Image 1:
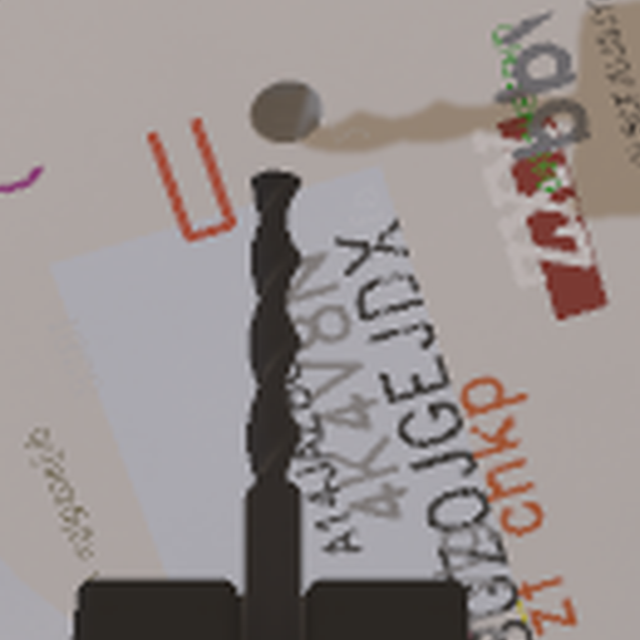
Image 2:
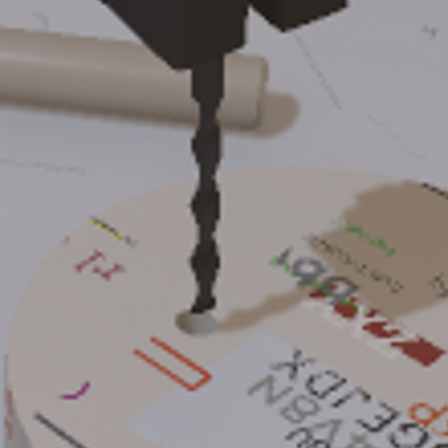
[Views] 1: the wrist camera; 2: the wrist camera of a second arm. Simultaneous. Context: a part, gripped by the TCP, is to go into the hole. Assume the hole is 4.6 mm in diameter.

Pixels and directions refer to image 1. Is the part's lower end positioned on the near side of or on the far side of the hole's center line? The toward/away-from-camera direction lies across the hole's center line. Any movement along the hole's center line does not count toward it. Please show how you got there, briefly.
Image 1: leading end at [277, 180], hole at [287, 113]
Image 2: leading end at [203, 307], hole at [197, 322]
Let g be the gap along the axis, d the offset away from image 1's camera, and s the offset to the right in image 1
s ≈ -1.3 mm
In image 1 it looks 3.9 mm out along the axis: 0.54 g + 0.84 d + 0.01 s = 3.9
In image 2 it looks 1.6 mm out along the axis: 0.77 g - 0.45 d + 0.46 s = 1.6
Solving: g = 4.1 mm, d = 2.1 mm
Answer: Far side
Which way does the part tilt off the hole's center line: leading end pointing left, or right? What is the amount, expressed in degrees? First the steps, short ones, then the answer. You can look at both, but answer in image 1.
Leading end at [277, 180]
30 mm back along its center line: [274, 514]
If it were straight, that would be at [331, 498]
The difference has a component of 59.3 px left
At about 18.91 px/mm, that's 59.3 / 18.91 = 3.1 mm
Its back end leans asin(3.1 / 30) = 6° that way, so its leading end points right
Answer: Right, 6°
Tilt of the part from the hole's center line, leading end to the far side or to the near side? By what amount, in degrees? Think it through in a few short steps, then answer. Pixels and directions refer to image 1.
If it were straight, the part would be seen about 34° from end-on
It's seen about 35° from end-on
Its back end leans 35 - 34 = 1° to the far side, so its leading end points to the near side
Answer: Near side, 1°
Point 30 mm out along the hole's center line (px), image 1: [342, 414]
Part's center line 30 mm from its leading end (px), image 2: [207, 85]
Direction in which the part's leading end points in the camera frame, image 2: [0.06, 0.78, 0.63]
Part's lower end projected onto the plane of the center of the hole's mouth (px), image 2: [200, 336]
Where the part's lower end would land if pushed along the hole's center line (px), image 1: [271, 144]
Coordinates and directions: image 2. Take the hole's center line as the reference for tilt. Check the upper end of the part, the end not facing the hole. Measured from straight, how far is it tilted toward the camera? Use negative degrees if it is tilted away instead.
5°
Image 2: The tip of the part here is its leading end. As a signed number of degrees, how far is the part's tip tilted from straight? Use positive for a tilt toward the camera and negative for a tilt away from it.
-5°
